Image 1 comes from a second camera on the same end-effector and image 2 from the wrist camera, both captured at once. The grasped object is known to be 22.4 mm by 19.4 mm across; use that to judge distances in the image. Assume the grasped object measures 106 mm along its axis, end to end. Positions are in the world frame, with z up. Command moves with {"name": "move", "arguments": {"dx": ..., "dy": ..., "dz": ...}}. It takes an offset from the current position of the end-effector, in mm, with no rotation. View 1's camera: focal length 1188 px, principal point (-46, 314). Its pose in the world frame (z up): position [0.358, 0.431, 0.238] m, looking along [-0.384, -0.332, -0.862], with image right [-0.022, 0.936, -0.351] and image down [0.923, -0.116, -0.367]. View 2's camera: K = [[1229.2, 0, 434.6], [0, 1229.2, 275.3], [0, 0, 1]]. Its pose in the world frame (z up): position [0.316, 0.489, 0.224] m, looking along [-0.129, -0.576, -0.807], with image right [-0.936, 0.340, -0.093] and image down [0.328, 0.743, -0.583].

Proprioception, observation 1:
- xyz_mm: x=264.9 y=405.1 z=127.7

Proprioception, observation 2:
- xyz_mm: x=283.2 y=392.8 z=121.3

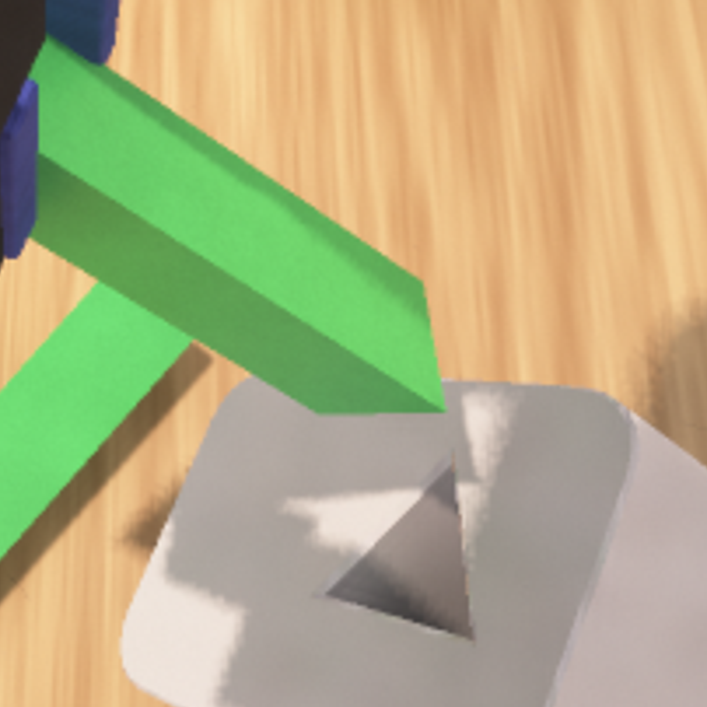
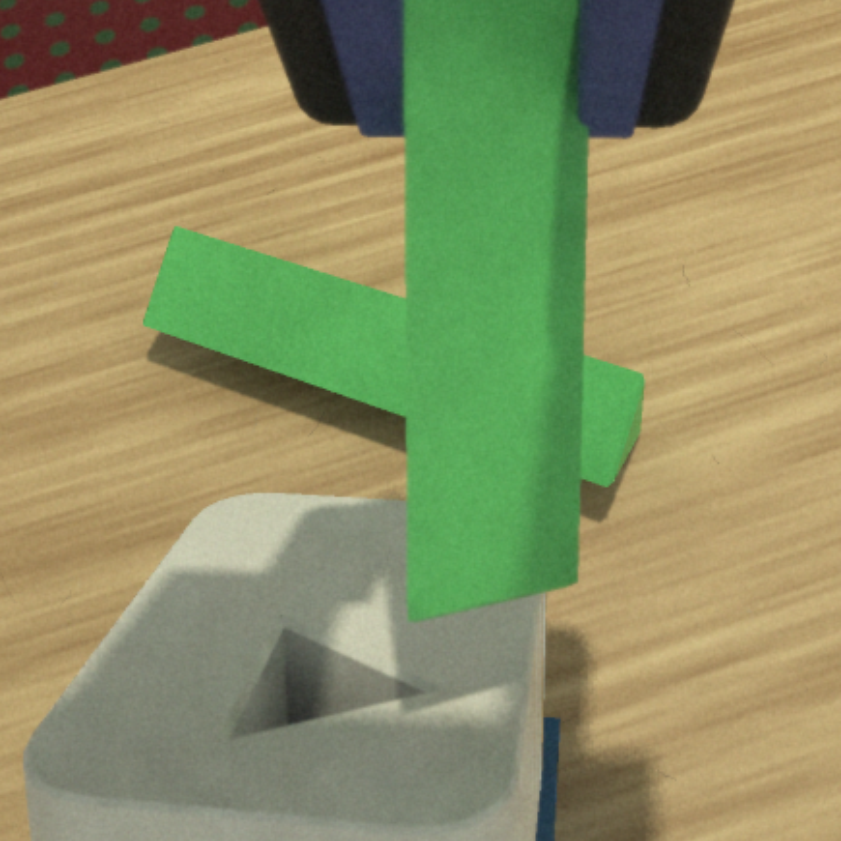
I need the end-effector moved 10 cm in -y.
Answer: {"name": "move", "arguments": {"dx": 0.0, "dy": -100.0, "dz": 0.0}}
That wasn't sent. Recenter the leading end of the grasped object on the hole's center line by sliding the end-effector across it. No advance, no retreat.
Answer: {"name": "move", "arguments": {"dx": 17.3, "dy": -10.7, "dz": -1.7}}
